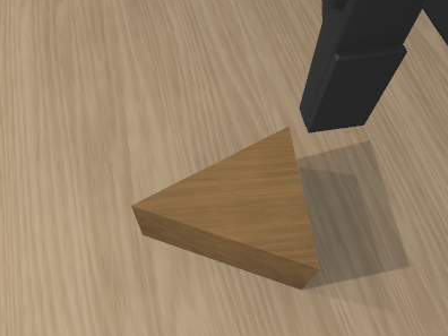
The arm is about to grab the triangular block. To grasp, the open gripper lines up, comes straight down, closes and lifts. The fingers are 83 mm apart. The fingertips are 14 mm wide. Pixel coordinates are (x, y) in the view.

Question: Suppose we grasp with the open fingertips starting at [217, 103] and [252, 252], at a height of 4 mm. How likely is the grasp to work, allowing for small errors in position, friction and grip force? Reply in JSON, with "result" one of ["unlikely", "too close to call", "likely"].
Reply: {"result": "unlikely"}
